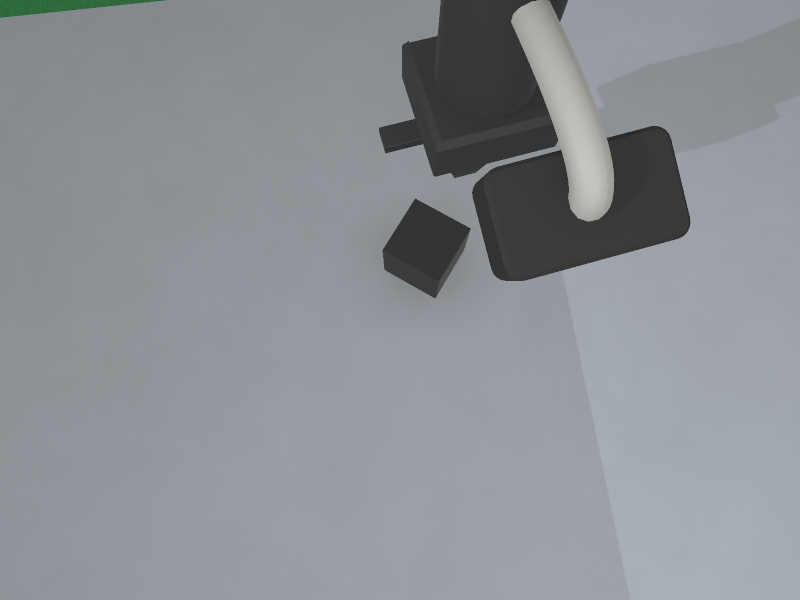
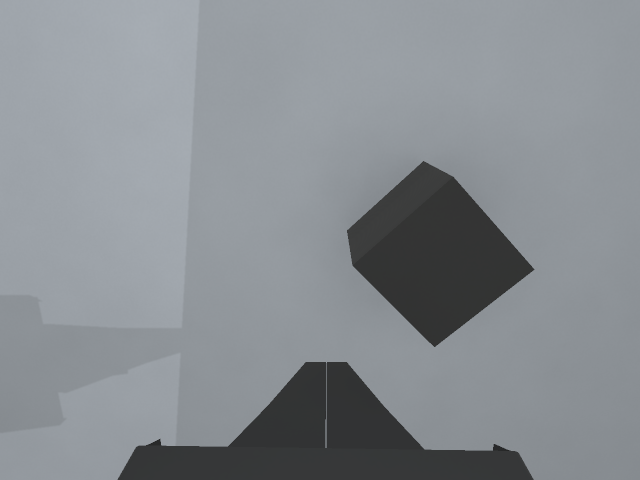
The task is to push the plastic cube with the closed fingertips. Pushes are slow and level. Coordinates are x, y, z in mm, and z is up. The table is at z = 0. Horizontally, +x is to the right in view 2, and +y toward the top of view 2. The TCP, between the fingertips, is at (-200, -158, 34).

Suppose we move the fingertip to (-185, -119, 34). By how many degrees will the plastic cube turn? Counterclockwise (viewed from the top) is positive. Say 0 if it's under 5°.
-23

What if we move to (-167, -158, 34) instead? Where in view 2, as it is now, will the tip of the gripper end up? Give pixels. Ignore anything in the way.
(426, 368)

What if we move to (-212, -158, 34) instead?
(290, 366)
